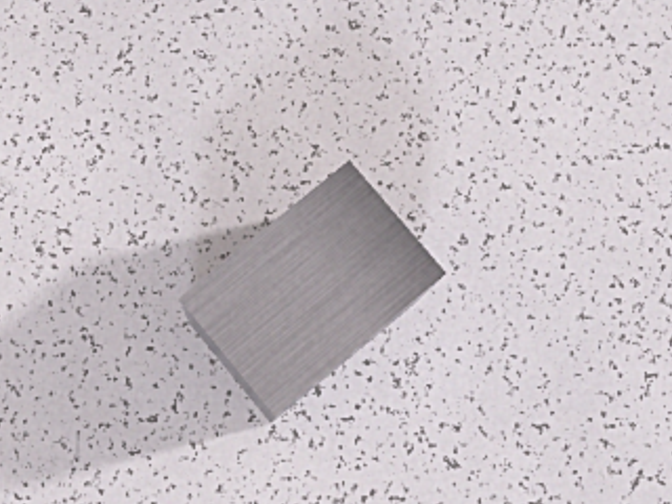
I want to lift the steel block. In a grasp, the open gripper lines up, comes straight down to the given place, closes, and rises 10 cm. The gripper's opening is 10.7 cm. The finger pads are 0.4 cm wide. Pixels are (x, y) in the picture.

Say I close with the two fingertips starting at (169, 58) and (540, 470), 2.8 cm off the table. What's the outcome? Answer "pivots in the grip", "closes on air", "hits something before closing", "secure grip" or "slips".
secure grip
